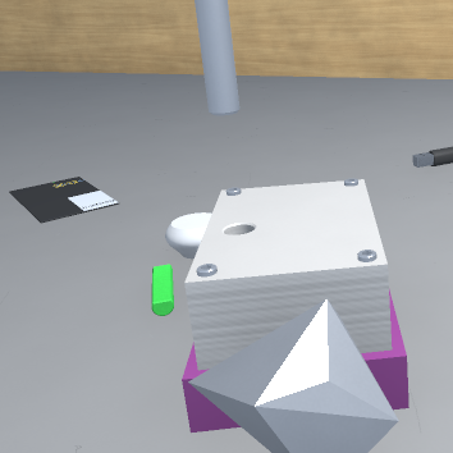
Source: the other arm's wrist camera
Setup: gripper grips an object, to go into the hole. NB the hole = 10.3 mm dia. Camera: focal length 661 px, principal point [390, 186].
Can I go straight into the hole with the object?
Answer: Yes. It's lined up and straight, so push it straight in.
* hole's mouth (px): [239, 228]
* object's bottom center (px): [224, 113]
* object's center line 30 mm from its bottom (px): [213, 16]
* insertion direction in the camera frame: [0.04, 0.95, 0.31]
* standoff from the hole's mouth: 39.7 mm
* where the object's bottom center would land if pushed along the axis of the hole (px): [239, 228]
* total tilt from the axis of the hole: 0.2°
